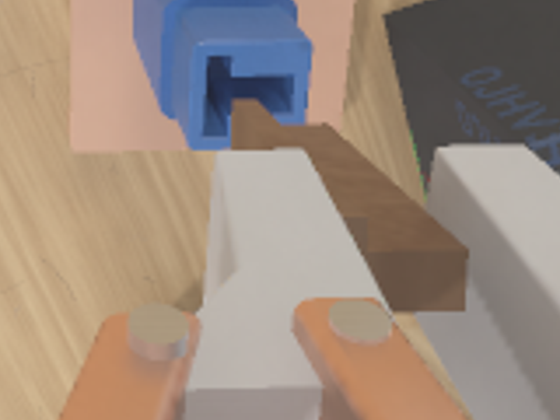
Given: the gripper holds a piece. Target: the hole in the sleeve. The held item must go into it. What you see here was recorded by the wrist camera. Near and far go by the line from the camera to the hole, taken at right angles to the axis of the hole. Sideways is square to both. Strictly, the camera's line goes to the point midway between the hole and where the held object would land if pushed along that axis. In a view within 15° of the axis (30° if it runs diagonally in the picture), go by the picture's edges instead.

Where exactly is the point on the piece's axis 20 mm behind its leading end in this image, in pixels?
(324,198)

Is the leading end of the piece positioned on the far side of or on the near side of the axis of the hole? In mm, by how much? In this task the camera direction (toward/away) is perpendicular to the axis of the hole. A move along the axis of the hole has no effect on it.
0 mm

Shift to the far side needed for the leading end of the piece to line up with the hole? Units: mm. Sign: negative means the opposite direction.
0

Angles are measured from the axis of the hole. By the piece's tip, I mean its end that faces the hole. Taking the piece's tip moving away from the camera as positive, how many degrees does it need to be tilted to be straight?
-9°

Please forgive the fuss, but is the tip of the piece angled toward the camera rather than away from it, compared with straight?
No

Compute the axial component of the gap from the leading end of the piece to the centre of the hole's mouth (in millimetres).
16

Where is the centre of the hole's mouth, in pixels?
(249,96)

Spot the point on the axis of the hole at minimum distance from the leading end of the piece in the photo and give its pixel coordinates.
(278,146)

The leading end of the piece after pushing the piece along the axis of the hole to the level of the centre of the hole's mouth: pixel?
(249,96)
